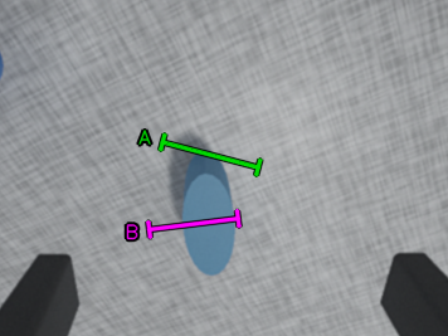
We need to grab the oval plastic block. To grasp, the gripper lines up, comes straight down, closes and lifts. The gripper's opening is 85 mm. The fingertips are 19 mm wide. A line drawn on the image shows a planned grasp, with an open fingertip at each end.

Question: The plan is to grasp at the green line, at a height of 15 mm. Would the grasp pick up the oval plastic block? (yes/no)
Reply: no
